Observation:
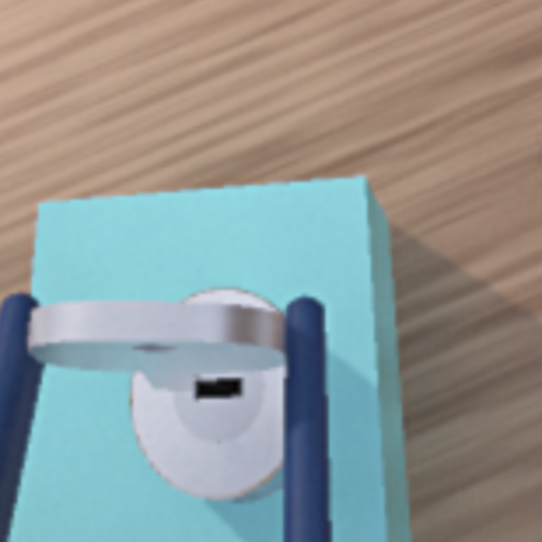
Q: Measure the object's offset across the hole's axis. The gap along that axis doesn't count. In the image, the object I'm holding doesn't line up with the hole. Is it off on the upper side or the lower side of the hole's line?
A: lower

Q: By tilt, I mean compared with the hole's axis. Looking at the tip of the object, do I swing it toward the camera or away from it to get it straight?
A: Toward

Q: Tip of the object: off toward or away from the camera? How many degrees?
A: Away, 11°
